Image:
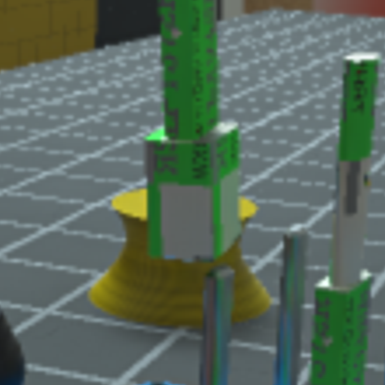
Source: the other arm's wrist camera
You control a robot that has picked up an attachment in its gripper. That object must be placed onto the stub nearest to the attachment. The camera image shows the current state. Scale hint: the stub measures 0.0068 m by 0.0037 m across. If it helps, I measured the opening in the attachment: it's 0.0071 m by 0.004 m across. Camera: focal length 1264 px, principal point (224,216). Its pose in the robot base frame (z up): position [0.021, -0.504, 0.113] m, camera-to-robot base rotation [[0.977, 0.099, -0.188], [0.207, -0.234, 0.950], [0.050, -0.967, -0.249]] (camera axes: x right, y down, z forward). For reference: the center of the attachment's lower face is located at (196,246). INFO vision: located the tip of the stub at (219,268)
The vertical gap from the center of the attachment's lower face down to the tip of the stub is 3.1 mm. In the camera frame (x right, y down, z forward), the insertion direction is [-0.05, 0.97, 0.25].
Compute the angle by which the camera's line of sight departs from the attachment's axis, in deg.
72.0 deg

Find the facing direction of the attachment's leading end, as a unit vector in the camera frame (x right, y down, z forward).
[0.02, 0.96, 0.29]

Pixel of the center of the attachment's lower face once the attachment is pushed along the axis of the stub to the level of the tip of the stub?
(195,263)

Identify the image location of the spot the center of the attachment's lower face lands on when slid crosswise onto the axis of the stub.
(220,251)

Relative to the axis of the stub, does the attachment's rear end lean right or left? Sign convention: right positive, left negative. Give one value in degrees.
-4.2

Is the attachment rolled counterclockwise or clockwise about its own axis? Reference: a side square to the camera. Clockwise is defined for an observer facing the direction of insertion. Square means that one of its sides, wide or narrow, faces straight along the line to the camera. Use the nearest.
clockwise

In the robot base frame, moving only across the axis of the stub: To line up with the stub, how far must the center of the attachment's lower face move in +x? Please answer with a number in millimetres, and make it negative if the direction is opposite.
+4.5

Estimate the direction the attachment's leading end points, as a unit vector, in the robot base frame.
[0.06, 0.05, -1.00]

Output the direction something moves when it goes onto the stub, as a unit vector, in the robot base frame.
[0.00, 0.00, -1.00]

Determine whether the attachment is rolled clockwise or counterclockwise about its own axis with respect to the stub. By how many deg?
counterclockwise, 7.1 deg

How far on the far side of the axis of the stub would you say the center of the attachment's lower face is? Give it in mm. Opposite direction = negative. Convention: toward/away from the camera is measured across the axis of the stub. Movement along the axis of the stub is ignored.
+1.8

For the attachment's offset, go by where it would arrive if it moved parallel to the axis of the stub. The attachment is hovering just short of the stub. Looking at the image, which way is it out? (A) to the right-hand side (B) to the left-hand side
B

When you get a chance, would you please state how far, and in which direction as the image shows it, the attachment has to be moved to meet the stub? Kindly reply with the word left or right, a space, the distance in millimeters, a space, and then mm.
right 4.3 mm

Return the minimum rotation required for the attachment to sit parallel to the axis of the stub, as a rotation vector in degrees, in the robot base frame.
[-3, 4, 0]

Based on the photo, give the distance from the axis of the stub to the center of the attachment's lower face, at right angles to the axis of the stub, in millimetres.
4.6 mm

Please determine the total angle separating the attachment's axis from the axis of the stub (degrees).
4.7 deg
